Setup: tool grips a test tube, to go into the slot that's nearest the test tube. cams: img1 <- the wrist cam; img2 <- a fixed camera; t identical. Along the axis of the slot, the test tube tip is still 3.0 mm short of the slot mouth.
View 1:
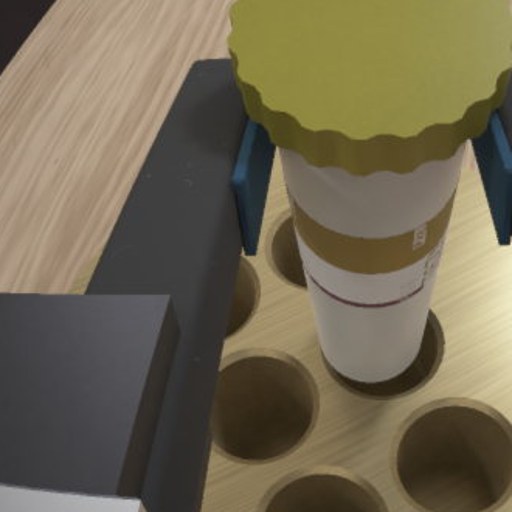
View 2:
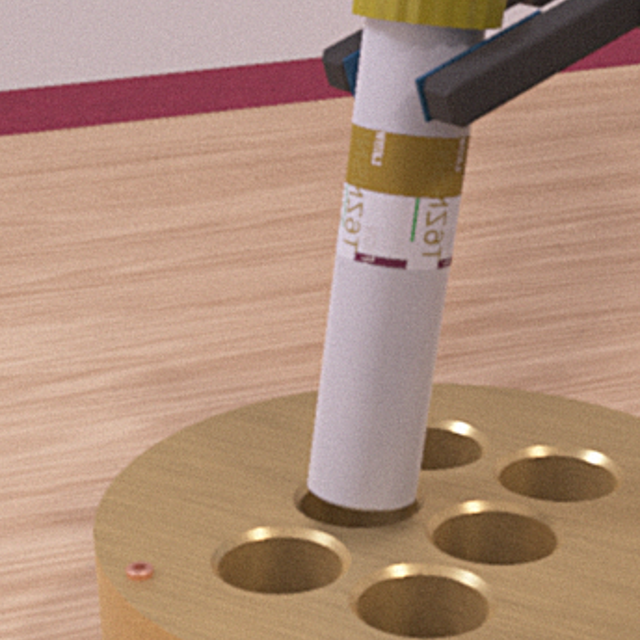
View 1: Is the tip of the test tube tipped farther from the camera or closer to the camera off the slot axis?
Farther

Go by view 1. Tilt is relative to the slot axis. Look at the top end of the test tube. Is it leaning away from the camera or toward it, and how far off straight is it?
Toward the camera, 10 degrees
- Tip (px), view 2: (361, 493)
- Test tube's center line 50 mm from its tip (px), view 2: (387, 300)
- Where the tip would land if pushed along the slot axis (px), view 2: (361, 503)

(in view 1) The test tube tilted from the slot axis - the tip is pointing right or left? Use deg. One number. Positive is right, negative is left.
-1

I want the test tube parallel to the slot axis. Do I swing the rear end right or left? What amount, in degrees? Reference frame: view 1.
Left, 1°
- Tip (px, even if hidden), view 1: (370, 334)

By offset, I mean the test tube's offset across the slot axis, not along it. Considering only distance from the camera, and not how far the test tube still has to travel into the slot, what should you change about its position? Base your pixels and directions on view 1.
Move it closer to the camera
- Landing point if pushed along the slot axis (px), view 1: (370, 338)
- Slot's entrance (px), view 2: (358, 497)
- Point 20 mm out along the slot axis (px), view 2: (358, 426)
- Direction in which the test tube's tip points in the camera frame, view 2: [-0.09, 0.92, 0.37]
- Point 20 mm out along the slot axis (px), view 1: (381, 307)
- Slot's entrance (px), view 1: (382, 342)

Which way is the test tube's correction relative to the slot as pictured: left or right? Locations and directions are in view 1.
Right

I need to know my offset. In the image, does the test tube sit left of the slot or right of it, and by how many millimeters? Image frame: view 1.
Left of it, 3.1 mm
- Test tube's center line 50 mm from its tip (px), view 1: (370, 261)
